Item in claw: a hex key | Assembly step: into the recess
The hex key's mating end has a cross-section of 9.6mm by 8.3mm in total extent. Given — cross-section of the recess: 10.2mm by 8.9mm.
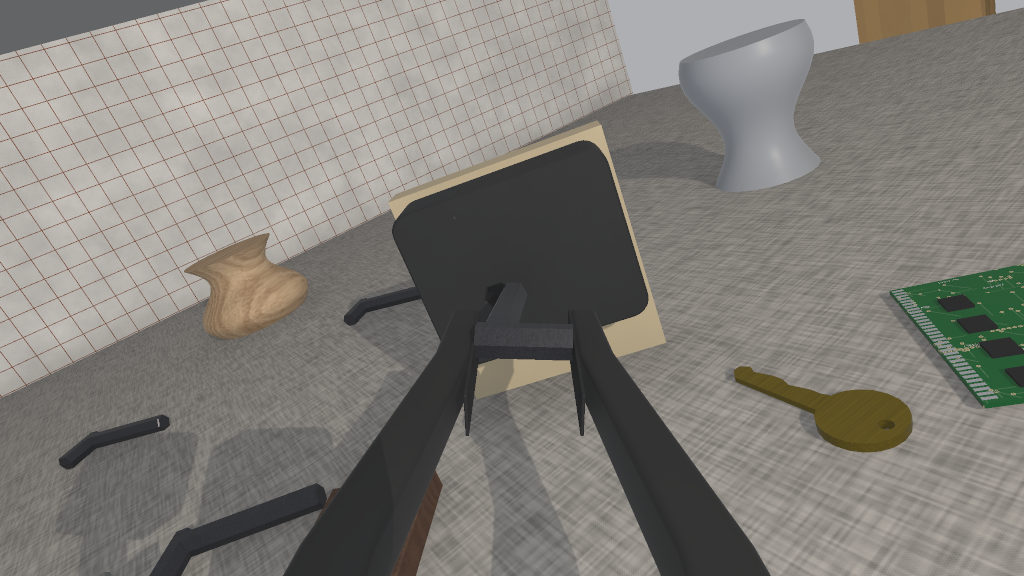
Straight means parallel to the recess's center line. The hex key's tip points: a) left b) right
b
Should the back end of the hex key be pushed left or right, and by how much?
Right, 4.6°
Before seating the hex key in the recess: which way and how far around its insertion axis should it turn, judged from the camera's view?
counterclockwise 19.4°
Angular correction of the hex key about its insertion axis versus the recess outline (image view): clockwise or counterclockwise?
counterclockwise
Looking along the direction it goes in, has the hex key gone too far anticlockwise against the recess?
No
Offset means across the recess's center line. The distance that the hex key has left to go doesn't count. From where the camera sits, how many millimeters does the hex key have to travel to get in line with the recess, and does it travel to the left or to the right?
5 mm, to the left
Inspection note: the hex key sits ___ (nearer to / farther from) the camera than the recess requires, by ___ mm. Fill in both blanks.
Nearer to, 3 mm
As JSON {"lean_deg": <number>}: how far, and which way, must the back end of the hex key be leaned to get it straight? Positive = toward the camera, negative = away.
{"lean_deg": -10.2}
